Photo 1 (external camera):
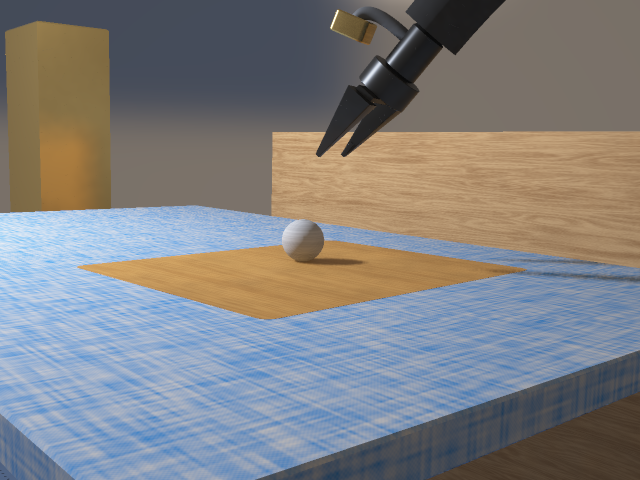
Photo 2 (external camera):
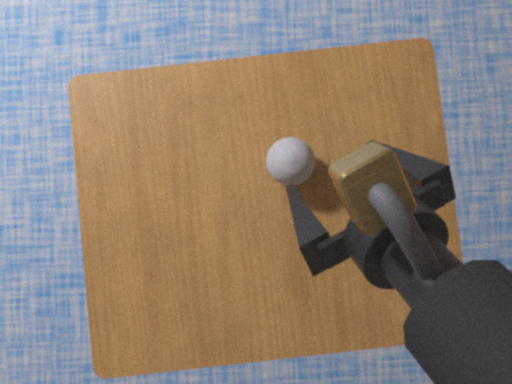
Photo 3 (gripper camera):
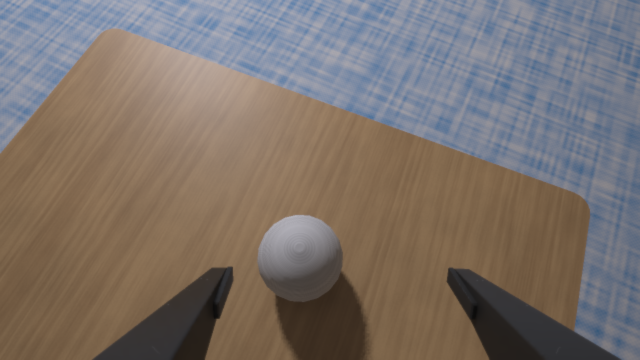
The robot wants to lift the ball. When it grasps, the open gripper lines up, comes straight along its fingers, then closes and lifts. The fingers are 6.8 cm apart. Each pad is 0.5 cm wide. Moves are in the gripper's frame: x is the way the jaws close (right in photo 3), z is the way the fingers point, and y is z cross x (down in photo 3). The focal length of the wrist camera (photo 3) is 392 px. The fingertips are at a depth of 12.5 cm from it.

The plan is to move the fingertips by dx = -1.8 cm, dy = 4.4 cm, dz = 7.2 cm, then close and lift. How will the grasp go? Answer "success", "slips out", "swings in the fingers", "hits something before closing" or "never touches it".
slips out

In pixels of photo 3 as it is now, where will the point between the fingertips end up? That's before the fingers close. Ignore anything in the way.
(293, 276)

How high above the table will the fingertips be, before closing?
3.8 cm
